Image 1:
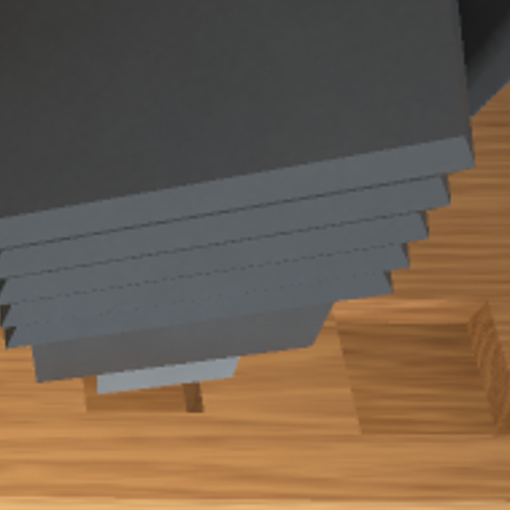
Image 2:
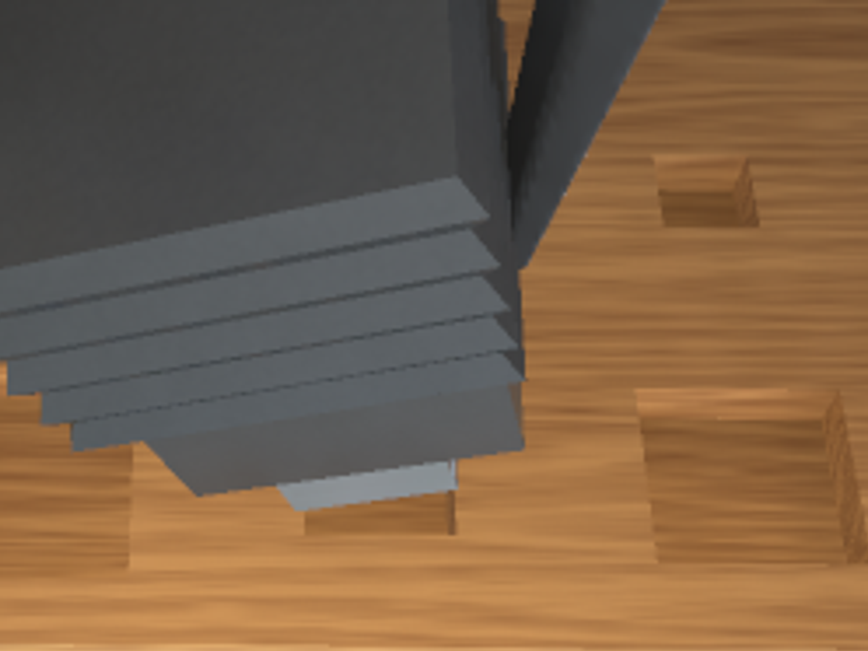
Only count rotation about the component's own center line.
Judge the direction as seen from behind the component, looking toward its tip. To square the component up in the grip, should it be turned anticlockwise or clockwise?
Clockwise
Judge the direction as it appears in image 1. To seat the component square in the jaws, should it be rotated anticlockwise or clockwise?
Clockwise
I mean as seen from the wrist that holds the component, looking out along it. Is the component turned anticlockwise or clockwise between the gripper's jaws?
Anticlockwise
